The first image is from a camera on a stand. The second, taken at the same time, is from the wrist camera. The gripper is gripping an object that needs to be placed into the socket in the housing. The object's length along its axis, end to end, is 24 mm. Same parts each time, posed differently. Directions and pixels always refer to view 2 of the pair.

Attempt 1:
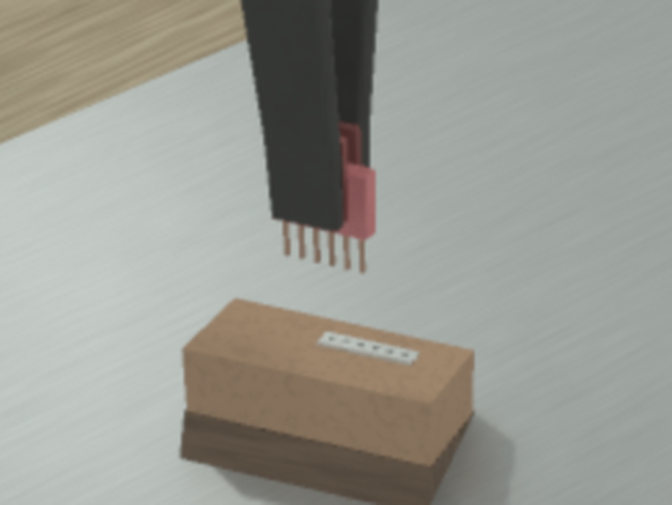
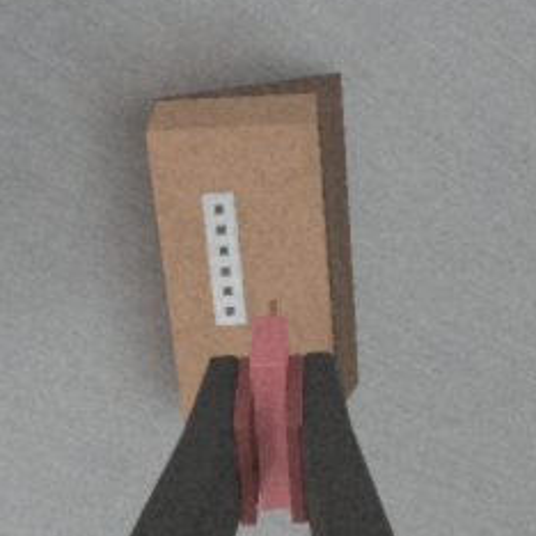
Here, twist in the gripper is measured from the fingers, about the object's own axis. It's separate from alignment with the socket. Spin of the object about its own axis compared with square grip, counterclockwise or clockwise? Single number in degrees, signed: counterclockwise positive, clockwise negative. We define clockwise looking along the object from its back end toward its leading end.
0
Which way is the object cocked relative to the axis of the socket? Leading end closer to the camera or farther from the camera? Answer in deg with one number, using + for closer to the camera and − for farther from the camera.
0
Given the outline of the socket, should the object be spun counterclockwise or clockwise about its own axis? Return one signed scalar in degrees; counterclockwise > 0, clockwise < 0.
1

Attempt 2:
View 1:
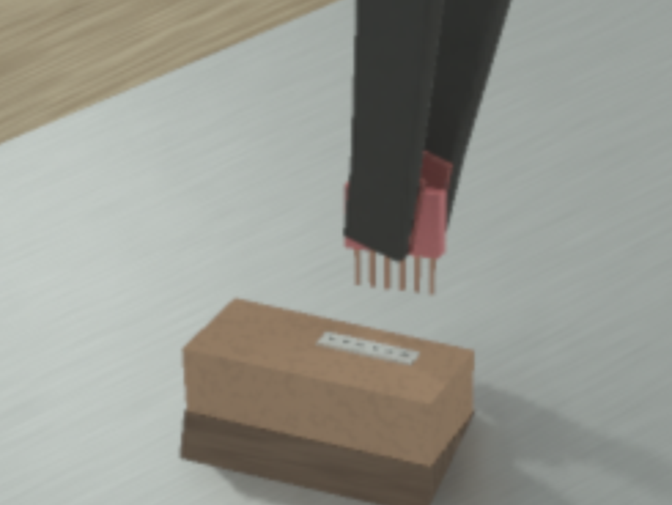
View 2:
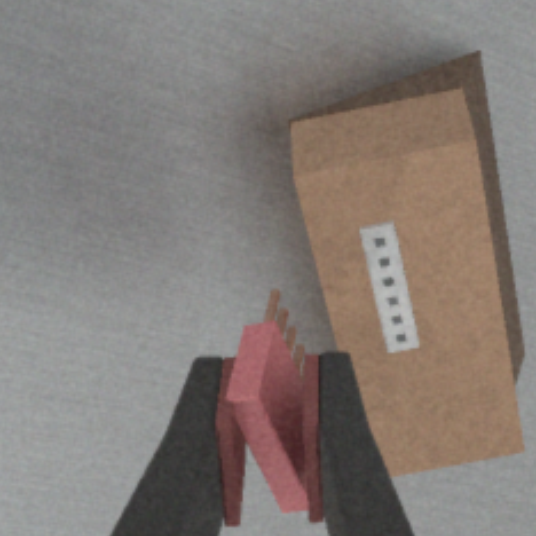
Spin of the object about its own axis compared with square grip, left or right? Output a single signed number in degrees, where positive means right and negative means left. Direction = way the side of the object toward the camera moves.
-16
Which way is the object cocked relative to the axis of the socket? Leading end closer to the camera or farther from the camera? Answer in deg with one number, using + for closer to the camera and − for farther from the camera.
5
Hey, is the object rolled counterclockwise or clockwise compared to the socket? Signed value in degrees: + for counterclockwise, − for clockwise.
6
